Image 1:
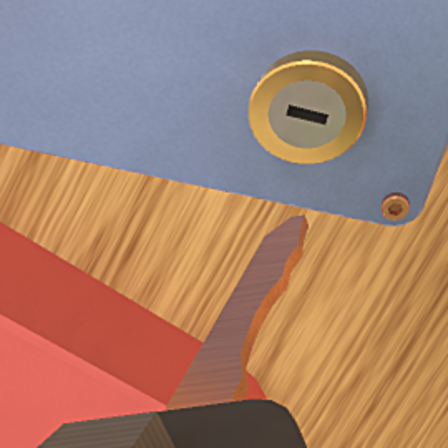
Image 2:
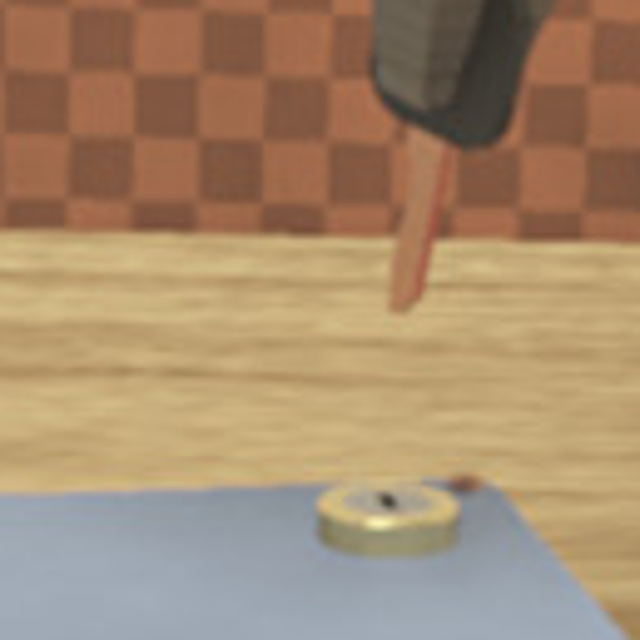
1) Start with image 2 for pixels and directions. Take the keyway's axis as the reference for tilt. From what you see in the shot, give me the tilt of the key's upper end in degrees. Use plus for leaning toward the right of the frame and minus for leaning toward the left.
8.4°
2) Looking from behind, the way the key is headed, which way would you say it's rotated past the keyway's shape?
Counterclockwise.
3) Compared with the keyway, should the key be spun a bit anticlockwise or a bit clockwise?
clockwise
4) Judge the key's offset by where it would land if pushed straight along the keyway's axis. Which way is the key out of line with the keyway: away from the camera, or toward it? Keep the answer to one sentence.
It is out of line away from the camera.
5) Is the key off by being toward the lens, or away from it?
Away from the lens, 3.6 mm.
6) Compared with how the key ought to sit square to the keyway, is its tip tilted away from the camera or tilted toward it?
Away from the camera
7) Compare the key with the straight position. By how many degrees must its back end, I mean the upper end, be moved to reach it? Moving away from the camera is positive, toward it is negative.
+7.1°
